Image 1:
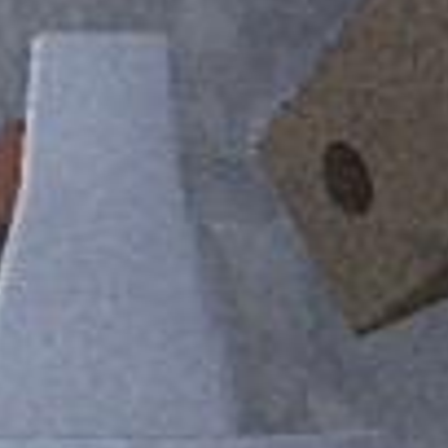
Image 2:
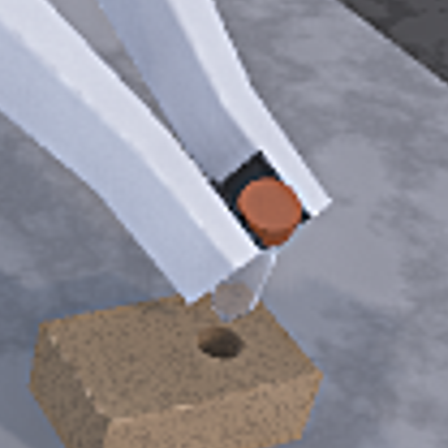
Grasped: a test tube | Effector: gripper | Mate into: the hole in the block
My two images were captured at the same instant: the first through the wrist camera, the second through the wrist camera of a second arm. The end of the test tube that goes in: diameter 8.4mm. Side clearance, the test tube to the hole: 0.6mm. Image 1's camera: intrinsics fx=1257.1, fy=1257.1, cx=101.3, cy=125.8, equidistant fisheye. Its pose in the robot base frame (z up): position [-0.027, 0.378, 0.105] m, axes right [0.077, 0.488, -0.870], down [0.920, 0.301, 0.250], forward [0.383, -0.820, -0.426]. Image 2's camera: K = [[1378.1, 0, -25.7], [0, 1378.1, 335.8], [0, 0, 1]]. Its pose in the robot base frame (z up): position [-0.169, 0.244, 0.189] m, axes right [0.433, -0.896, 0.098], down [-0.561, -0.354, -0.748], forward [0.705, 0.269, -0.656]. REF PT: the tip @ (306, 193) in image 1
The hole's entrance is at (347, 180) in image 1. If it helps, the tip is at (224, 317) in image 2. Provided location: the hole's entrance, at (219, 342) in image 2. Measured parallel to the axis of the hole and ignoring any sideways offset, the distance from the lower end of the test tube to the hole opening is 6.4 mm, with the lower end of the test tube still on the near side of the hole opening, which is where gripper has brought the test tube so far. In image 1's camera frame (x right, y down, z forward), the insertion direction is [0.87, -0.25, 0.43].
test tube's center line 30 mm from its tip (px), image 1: (72, 176)
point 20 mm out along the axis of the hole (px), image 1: (208, 228)
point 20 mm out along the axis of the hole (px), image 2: (242, 261)
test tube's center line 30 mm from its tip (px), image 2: (260, 229)
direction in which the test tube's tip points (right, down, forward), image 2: [-0.05, 0.49, 0.87]
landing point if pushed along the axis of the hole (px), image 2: (217, 342)
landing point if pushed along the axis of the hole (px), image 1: (348, 178)
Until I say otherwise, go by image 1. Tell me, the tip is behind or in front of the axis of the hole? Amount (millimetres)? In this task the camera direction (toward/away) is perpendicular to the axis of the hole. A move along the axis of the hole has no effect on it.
in front, 0.4 mm
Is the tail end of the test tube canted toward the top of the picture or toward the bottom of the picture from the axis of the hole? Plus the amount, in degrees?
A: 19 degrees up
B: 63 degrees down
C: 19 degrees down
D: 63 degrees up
A
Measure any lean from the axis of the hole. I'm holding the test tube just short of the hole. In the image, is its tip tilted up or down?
Down
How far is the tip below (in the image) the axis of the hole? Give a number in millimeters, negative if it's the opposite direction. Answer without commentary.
-0.1
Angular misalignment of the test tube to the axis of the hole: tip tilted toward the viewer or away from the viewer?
away
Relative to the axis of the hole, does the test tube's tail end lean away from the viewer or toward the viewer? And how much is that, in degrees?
toward, 5 degrees
